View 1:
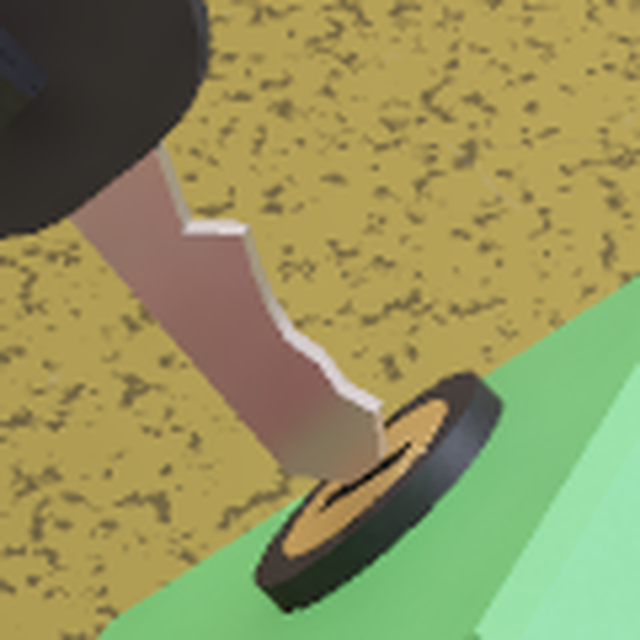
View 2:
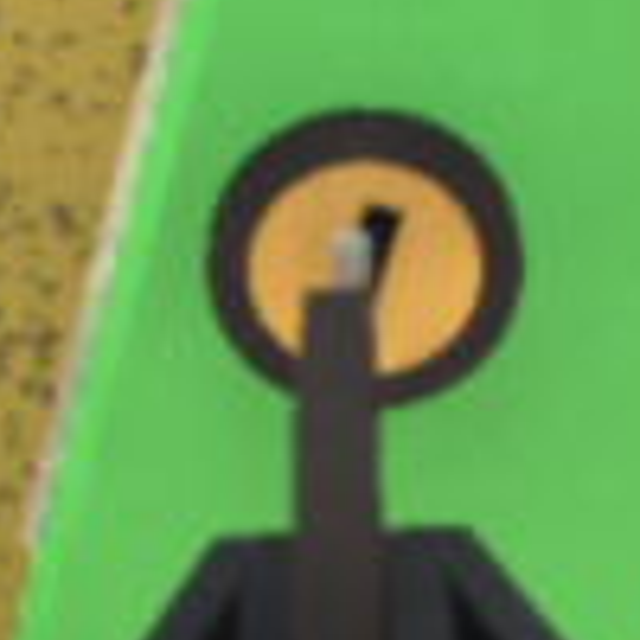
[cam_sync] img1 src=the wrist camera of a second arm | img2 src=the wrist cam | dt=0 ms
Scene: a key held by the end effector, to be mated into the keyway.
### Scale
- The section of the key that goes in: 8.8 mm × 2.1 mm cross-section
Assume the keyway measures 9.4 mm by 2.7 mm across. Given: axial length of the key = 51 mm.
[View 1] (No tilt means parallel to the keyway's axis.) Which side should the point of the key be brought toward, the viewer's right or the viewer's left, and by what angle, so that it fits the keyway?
The viewer's right, 3°
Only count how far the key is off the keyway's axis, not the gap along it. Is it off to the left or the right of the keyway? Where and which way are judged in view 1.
right
